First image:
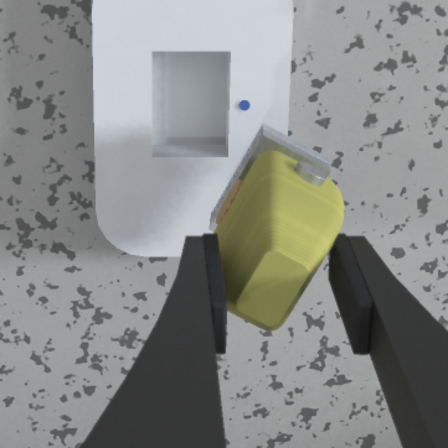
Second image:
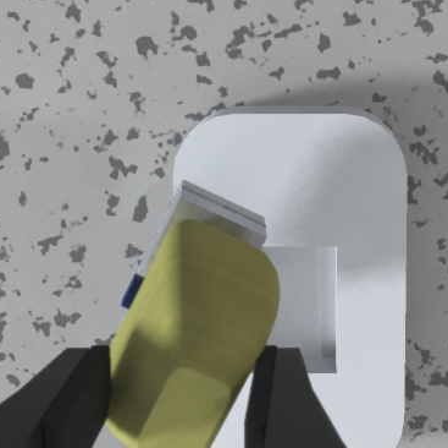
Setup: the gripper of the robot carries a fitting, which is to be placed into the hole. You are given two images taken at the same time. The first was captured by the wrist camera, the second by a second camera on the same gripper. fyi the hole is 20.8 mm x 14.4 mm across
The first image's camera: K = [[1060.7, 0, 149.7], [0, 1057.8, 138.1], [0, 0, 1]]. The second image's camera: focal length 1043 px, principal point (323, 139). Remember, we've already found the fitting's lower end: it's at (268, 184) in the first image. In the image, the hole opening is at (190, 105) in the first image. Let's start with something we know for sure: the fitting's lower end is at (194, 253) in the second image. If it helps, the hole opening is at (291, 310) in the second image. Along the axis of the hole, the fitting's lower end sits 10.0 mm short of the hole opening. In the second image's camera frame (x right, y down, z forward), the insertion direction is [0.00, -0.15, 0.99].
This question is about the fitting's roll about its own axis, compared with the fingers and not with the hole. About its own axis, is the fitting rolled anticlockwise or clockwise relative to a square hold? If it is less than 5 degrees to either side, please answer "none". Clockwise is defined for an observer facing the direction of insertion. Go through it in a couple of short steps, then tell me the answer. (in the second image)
Across its tip, its midline runs from (156, 236) to (232, 270)
Square in the fingers, that would run from (151, 254) to (236, 252)
So it's rolled about 28° clockwise
=> clockwise
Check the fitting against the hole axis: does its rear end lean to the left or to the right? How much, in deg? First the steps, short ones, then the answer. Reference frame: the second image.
Tip at (194, 253)
30 mm back along its center line: (189, 338)
If it were straight, that would be at (163, 318)
The difference has a component of 29.3 px to the right
At about 8.4 px/mm, that's 29.3 / 8.4 = 3.5 mm
Its rear end leans asin(3.5 / 30) = 7° that way, so its tip points to the left
=> right, 7 degrees
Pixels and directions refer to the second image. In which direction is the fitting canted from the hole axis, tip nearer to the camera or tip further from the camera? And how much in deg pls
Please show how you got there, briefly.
If it were straight, the fitting would be seen about 16° from end-on
It's seen about 20° from end-on
Its rear end leans 20 - 16 = 4° further from the camera, so its tip points nearer to the camera
=> nearer, 4 degrees
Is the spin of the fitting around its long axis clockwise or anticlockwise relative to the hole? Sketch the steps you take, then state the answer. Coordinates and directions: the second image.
Across its tip, its midline runs from (156, 236) to (232, 270)
Matched to the hole, that would run from (151, 254) to (236, 252)
So it's rolled about 27° clockwise
=> clockwise
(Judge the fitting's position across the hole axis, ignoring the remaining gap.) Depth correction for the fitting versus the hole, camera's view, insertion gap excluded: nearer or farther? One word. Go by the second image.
farther
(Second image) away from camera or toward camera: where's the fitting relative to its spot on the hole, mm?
toward camera, 8.0 mm
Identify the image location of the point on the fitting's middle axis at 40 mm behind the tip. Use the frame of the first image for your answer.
(271, 264)
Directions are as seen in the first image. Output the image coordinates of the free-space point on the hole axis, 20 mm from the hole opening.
(195, 140)
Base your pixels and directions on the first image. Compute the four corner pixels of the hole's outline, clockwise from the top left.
(152, 51), (230, 51), (228, 157), (152, 157)
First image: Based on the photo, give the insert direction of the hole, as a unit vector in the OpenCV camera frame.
[0.00, -0.33, 0.94]
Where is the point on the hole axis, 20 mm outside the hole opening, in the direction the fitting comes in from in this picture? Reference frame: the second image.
(287, 355)
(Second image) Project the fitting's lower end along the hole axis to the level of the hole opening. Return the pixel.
(202, 237)
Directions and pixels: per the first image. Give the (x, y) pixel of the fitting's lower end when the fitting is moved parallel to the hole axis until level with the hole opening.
(263, 164)
